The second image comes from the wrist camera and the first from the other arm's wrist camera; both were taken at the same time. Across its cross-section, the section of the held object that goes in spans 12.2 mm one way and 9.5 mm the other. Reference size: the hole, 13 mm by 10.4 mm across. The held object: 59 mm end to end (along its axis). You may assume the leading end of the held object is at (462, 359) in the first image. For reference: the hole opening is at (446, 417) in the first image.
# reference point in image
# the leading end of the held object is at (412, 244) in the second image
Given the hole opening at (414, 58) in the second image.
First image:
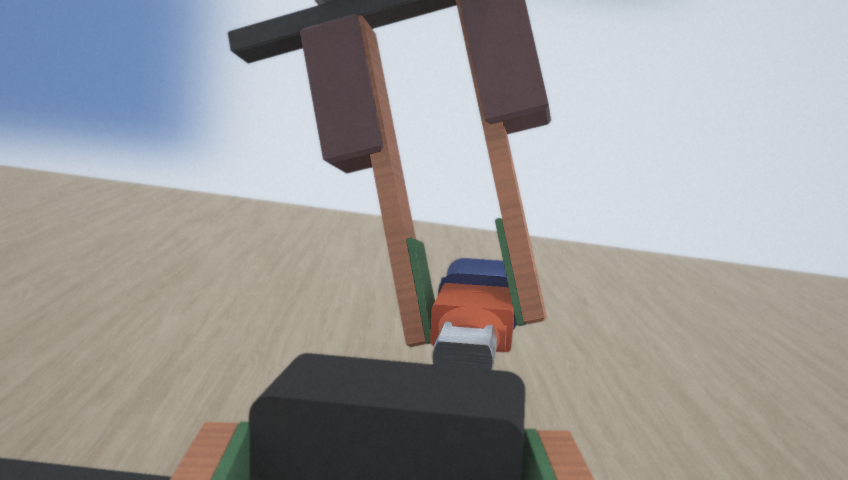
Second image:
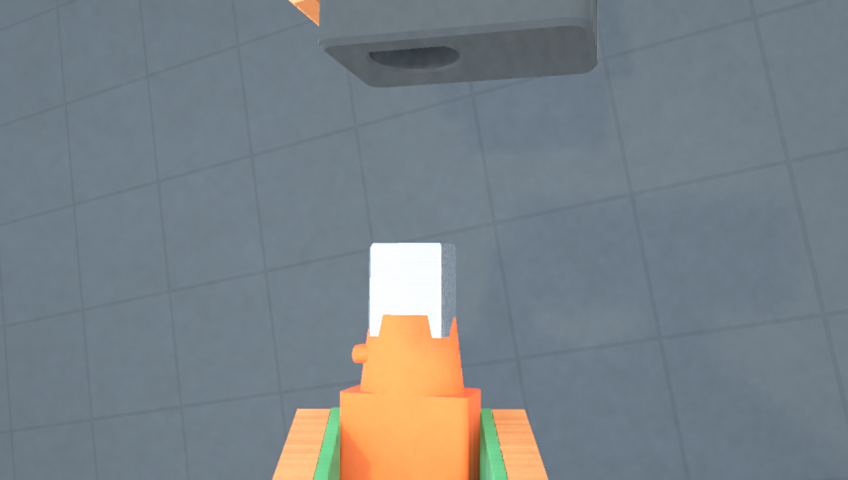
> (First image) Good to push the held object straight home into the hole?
Yes. It's lined up and straight, so slide it straight in.
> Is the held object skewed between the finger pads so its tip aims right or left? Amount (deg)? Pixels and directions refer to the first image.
0.0°
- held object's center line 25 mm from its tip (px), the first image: (473, 322)
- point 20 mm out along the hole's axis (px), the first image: (458, 372)
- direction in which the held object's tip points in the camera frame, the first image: [-0.14, 0.17, -0.97]
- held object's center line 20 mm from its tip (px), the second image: (411, 389)
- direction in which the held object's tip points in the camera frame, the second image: [0.01, -1.00, 0.07]
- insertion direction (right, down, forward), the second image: [0.01, -1.00, 0.07]
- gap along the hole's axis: 27 mm
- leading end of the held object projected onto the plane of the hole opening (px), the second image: (414, 58)
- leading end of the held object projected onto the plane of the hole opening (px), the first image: (446, 416)
